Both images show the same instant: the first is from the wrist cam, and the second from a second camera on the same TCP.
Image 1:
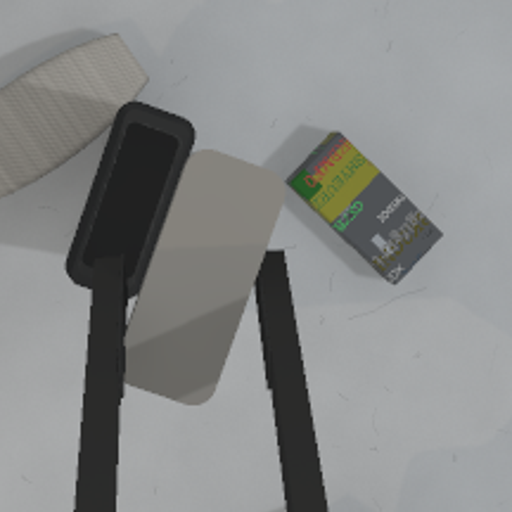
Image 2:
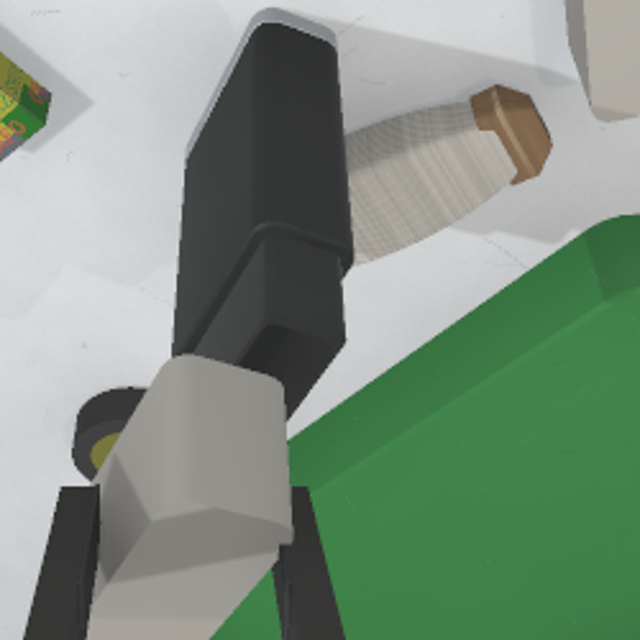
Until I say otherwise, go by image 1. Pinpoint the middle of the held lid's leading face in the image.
(197, 264)
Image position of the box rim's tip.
(129, 205)
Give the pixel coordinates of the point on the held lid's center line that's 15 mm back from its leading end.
(199, 272)
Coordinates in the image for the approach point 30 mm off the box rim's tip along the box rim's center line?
(129, 214)
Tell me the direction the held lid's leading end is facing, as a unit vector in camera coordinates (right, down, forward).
[-0.08, -0.09, 0.99]
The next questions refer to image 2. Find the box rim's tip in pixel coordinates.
(257, 398)
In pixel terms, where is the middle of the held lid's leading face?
(174, 453)
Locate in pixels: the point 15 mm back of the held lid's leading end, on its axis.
(172, 537)
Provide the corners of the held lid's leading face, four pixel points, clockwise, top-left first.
(172, 346), (293, 380), (176, 540), (70, 516)
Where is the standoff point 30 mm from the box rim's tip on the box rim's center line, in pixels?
(257, 546)
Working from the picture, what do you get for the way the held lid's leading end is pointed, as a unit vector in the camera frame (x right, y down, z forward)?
[0.01, -0.70, 0.71]
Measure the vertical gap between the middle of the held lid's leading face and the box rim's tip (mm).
21 mm
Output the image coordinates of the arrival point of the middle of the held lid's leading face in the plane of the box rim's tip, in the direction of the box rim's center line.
(181, 351)
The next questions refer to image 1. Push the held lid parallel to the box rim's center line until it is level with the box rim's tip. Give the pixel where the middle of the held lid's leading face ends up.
(192, 253)
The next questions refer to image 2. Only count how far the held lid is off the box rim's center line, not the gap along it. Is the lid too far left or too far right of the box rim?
left
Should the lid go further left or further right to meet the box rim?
right
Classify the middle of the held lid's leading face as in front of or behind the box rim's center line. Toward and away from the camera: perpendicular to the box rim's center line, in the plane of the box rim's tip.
In front
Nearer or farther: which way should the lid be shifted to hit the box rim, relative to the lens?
Farther
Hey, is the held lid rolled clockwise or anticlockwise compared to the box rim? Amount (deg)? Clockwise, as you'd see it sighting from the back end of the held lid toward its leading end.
0°
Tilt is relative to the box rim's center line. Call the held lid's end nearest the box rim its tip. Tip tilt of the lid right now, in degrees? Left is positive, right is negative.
+2°
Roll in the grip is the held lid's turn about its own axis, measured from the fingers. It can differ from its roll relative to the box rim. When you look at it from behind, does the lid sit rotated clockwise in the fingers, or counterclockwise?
clockwise
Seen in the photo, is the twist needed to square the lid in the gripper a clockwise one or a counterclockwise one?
It's a counterclockwise twist.
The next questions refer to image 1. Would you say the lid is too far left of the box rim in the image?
No
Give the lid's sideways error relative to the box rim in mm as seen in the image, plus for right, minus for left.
+14 mm
